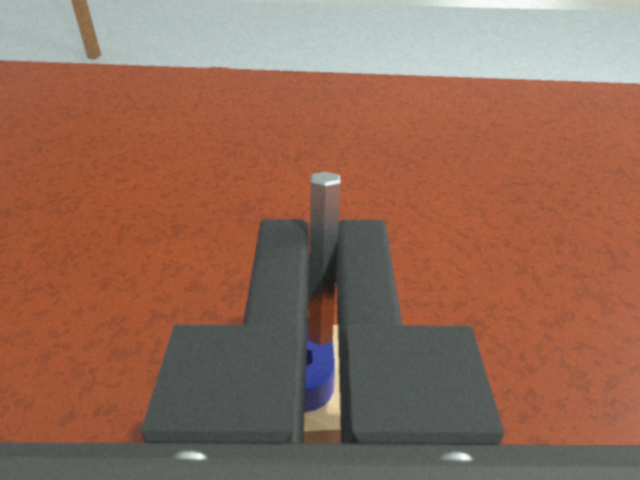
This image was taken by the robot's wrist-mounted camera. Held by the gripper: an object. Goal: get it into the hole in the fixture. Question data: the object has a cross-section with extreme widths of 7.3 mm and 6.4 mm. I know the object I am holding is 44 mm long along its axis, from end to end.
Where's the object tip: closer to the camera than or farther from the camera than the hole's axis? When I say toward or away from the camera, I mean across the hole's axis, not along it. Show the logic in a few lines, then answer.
Lower end at (320, 337), hole at (299, 357)
Gap along the axis ≈ 9.7 mm
Pushed straight in, it lands at (320, 361)
Its miss has a component of 4.6 px closer to the camera
Scale that way ≈ 2.99 px/mm
Offset = 4.6 / 2.99 = 1.5 mm
Final answer: closer
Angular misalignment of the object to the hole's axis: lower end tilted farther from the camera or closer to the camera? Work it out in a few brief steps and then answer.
If it were straight, the object would be seen about 41° from end-on
It's seen about 50° from end-on
Its tail end leans 50 - 41 = 9° farther from the camera, so its lower end points closer to the camera
Final answer: closer
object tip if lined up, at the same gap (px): (298, 333)
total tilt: 9°
